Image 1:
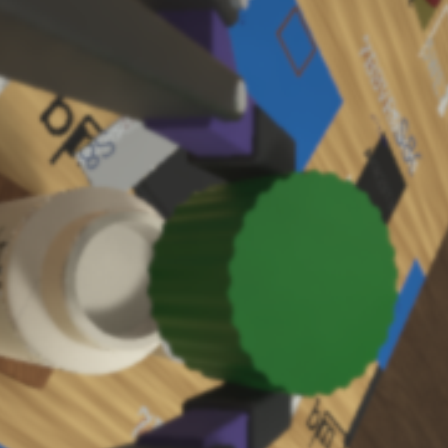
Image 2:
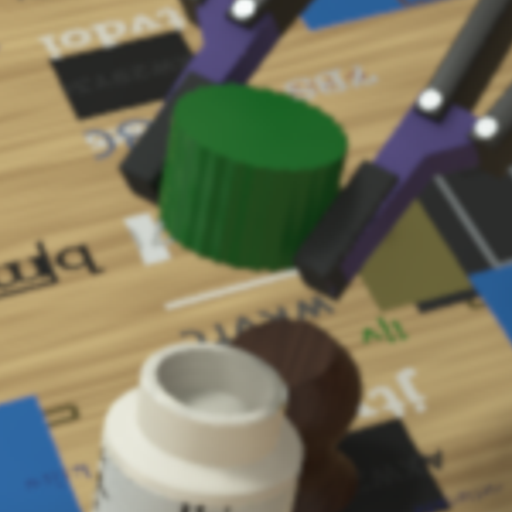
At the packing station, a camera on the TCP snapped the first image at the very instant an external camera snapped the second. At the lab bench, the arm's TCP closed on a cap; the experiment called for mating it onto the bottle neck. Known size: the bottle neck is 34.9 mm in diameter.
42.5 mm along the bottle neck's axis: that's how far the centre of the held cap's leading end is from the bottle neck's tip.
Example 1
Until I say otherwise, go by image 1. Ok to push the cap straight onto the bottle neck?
Yes. It's lined up and straight, so guide it straight on.
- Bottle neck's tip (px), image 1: [132, 280]
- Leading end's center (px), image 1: [235, 281]
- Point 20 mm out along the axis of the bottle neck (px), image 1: [176, 280]
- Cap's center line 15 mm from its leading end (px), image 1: [283, 282]
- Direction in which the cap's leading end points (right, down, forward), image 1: [-0.67, 0.02, 0.74]
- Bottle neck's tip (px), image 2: [215, 381]
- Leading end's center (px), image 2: [243, 227]
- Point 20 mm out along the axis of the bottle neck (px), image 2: [228, 310]
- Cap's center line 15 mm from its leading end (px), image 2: [254, 168]
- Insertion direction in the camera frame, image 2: [-0.24, 0.77, 0.59]
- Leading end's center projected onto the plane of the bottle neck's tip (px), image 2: [215, 381]
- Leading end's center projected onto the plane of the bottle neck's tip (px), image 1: [132, 280]
